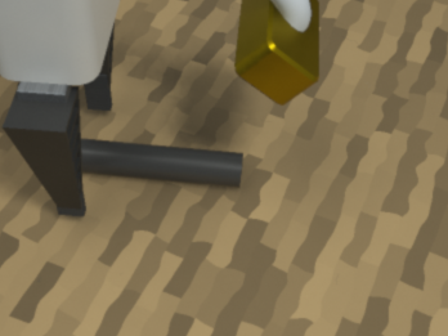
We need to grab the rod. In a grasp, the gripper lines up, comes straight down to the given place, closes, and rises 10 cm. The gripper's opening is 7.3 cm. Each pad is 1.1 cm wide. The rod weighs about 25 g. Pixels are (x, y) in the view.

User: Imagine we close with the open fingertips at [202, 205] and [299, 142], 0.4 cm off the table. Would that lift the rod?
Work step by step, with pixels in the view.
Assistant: Way in: clear.
The fingers overlap it by 1.6 cm from their tips.
They only catch its edge, so the first finger pushes it aside.
Answer: No
